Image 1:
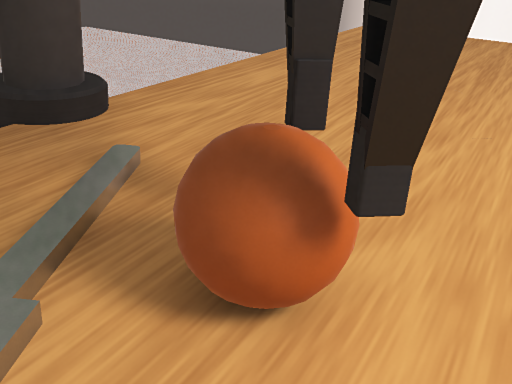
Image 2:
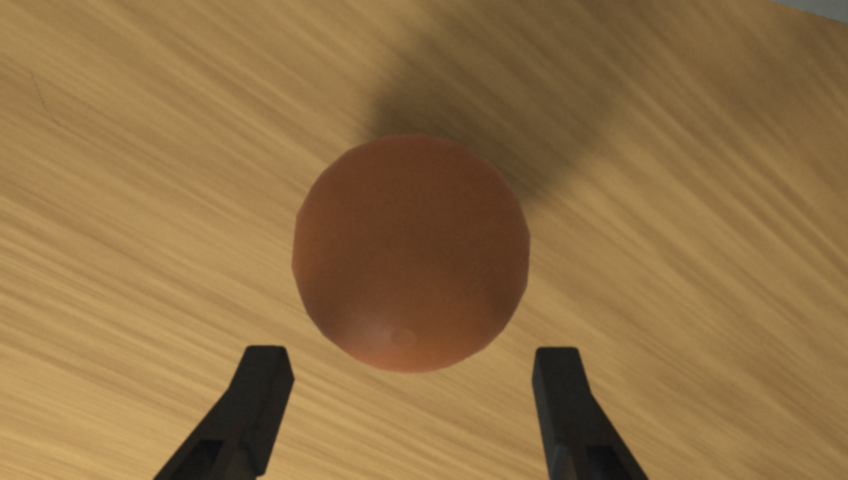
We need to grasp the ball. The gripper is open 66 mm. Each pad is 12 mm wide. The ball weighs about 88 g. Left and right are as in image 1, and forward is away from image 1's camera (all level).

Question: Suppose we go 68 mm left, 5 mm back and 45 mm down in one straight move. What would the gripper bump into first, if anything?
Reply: The ball
